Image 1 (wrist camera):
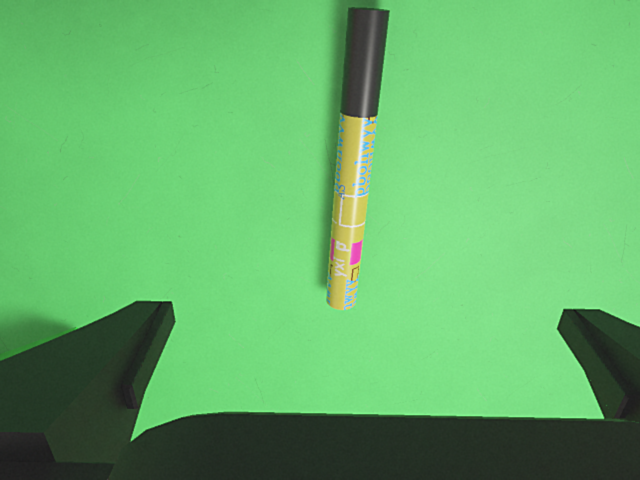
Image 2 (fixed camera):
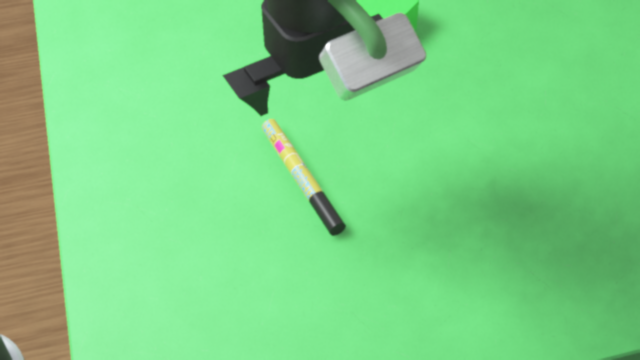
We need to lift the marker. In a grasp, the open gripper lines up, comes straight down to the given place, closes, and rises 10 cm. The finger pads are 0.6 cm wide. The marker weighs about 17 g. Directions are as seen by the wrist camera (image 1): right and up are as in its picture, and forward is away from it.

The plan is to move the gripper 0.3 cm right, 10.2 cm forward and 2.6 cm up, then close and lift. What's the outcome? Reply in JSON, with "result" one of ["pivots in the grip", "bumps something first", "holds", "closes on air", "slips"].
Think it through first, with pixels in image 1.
Open fingertips: (255, 214) and (445, 218)
Their height above the table: 2.7 cm
Way in: clear.
Between the pads: nothing. They close 1.1 cm short of it.
Answer: {"result": "closes on air"}
